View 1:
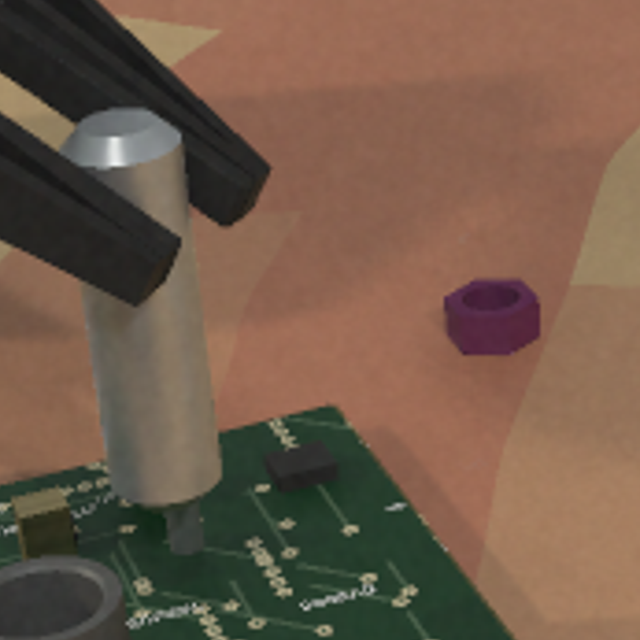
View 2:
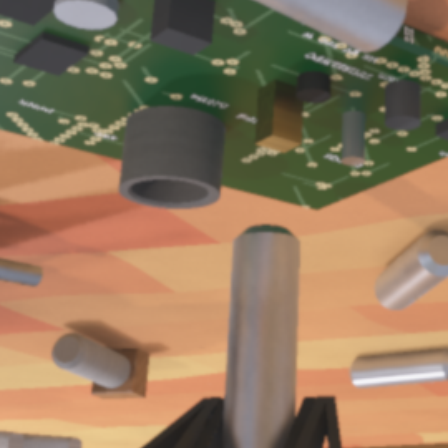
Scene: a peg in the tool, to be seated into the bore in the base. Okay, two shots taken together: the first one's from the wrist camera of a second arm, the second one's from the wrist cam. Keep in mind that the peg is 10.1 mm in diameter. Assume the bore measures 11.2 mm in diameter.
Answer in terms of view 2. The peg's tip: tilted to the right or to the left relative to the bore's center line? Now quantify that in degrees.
1° left
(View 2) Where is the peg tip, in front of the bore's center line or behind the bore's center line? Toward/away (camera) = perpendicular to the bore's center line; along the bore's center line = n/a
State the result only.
behind
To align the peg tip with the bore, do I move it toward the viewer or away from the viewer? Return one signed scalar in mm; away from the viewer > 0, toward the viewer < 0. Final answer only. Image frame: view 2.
-2
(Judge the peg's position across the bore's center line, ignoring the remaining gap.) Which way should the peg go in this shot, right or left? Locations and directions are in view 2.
It should go left.
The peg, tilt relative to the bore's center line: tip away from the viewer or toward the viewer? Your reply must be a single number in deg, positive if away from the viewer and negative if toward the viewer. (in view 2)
0
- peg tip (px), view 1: [168, 493]
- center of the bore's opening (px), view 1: [39, 600]
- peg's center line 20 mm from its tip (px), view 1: [140, 290]
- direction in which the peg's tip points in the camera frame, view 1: [0.09, 0.83, 0.54]
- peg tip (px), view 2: [267, 230]
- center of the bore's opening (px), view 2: [169, 193]
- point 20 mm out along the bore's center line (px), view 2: [157, 327]
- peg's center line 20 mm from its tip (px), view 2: [261, 363]
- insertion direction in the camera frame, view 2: [-0.02, -0.92, 0.40]
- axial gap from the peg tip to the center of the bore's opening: 4 mm
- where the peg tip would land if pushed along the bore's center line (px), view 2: [268, 204]
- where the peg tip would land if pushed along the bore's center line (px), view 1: [174, 534]
